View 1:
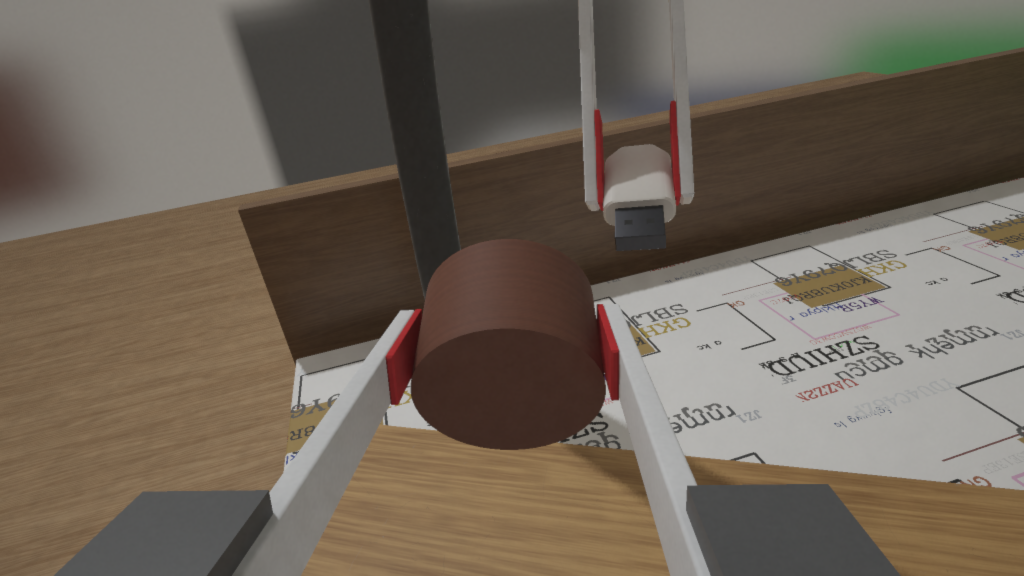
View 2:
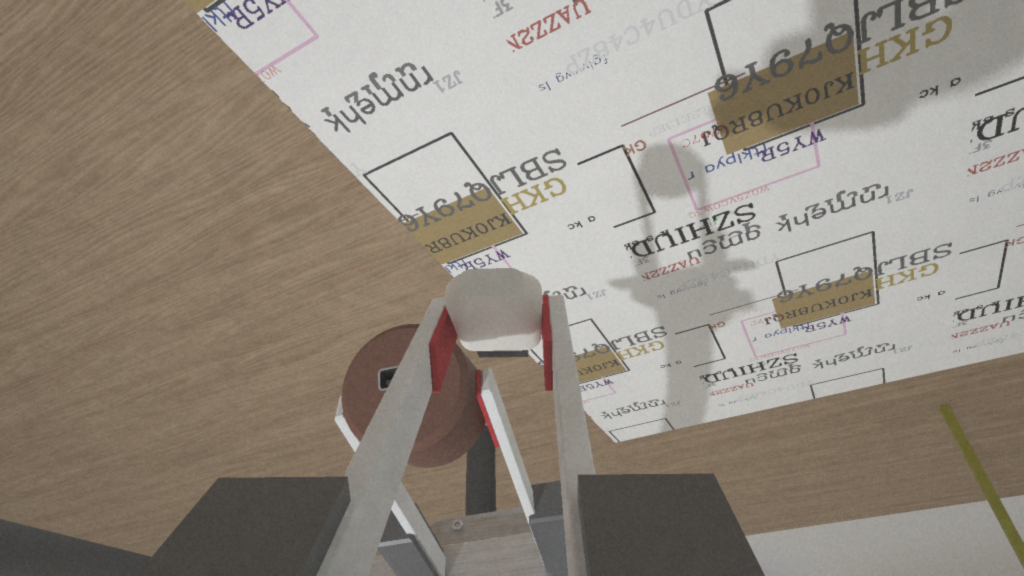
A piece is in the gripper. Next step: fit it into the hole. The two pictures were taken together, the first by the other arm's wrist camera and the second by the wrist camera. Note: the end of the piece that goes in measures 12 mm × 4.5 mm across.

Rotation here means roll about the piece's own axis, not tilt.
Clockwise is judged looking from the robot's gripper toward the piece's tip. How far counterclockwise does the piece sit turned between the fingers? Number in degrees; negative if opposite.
0
